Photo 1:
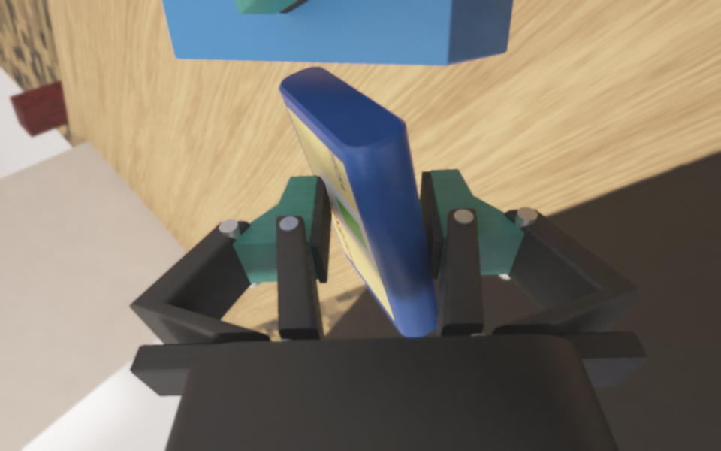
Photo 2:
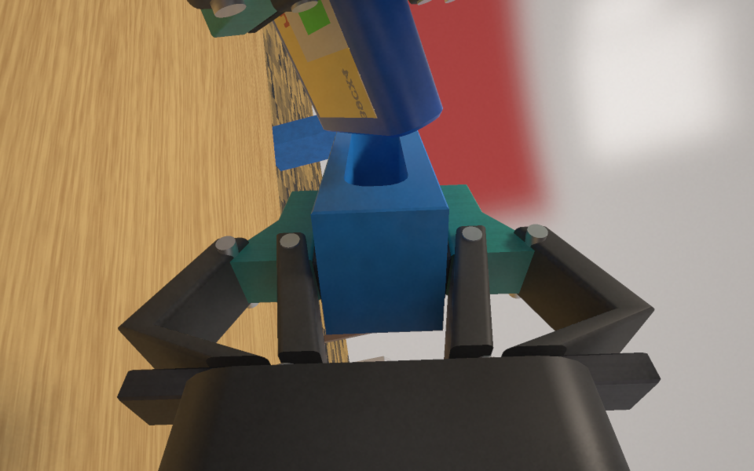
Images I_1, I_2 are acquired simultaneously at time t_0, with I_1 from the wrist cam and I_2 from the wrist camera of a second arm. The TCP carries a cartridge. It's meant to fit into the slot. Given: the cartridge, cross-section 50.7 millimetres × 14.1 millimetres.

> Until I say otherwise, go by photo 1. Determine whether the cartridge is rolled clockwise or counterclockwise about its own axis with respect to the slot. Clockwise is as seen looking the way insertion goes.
counterclockwise
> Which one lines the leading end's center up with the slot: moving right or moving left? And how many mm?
3 mm left
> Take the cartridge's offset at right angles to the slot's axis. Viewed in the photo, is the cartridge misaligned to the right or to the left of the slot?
Right
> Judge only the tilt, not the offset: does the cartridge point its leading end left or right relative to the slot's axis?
left
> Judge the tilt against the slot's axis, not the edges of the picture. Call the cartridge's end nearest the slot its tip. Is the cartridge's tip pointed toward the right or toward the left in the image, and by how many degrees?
Toward the left, 13°
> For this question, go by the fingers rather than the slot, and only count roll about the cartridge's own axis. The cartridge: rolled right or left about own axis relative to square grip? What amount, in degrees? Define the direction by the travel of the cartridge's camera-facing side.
27° right
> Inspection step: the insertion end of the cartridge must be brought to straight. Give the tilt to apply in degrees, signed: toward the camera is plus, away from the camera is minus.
-16°
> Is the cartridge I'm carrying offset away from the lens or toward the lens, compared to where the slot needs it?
It's offset toward the lens.
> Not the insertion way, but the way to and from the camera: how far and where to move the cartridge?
3 mm farther from the camera
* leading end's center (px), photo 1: (330, 99)
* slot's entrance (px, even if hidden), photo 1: (314, 56)
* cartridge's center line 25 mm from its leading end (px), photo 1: (357, 182)
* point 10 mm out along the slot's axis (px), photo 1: (318, 102)
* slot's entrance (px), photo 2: (375, 151)
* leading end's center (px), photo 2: (374, 123)
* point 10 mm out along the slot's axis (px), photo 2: (373, 115)
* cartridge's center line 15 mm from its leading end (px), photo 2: (351, 66)
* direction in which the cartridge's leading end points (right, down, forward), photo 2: [0.39, 0.81, 0.44]
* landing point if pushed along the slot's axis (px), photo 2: (376, 156)
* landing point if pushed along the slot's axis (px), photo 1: (328, 56)
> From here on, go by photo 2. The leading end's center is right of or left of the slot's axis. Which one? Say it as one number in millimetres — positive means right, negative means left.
0
